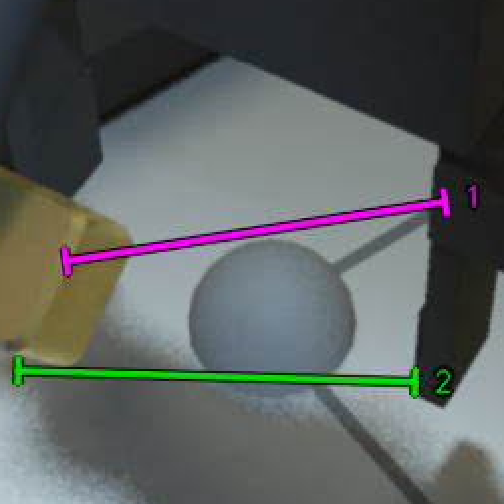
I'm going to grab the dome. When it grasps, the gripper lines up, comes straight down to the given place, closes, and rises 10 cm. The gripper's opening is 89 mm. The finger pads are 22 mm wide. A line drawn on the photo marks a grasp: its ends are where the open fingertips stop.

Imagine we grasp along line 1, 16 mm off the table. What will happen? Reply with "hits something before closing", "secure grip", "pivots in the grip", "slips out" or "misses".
slips out
